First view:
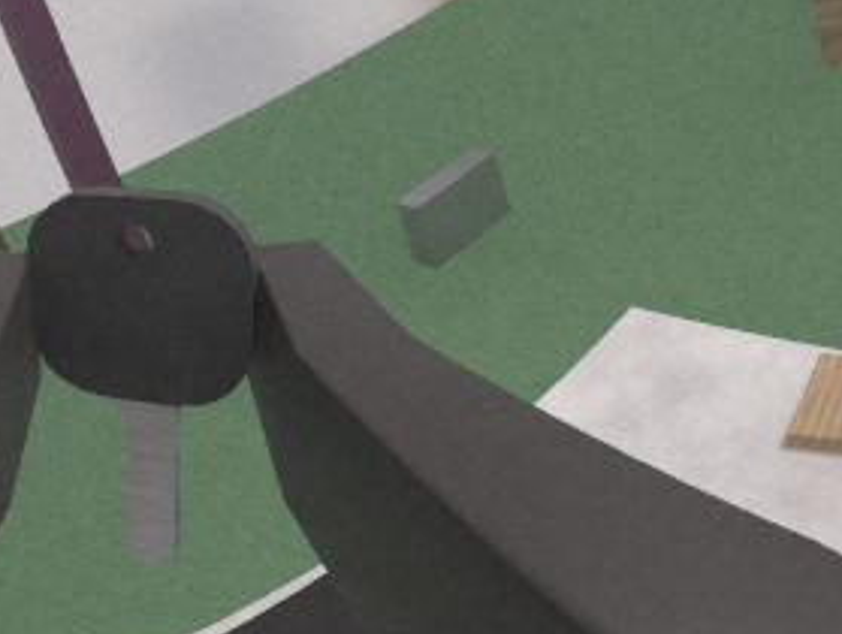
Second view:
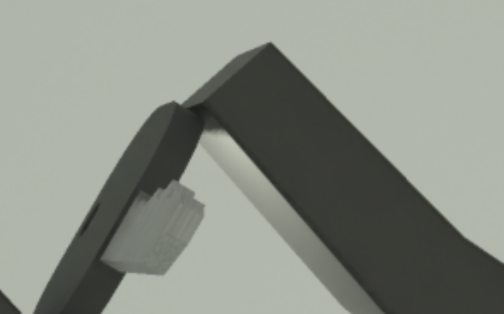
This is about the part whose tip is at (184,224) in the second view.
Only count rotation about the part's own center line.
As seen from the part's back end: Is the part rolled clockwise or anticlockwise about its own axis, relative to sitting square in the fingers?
clockwise
